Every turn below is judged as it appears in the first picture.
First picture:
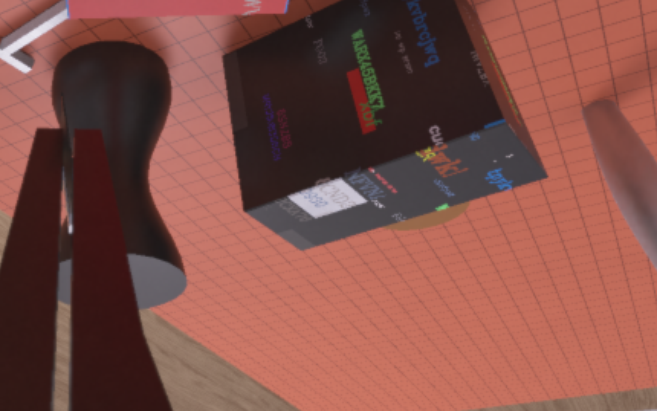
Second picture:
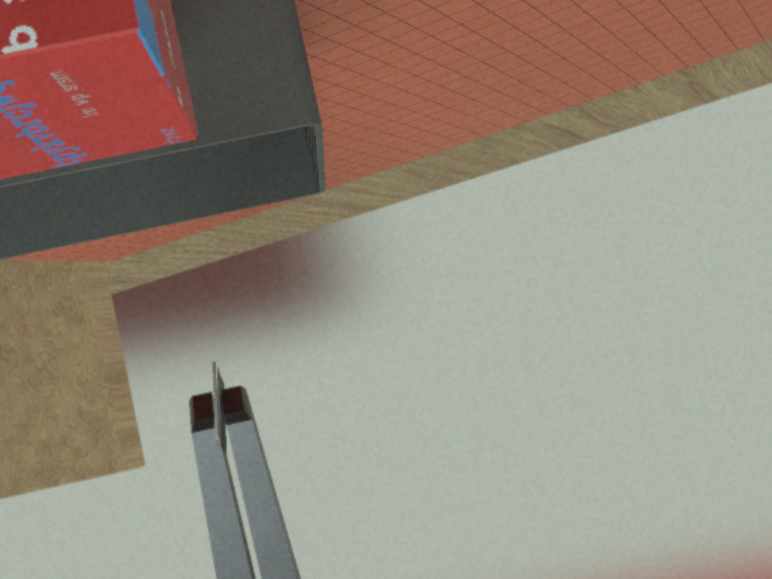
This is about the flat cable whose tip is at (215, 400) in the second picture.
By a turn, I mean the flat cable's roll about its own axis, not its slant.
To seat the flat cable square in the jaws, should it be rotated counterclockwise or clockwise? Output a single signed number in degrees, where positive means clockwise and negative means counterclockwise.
9.3
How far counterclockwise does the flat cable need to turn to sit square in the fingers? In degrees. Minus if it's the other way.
-9.3
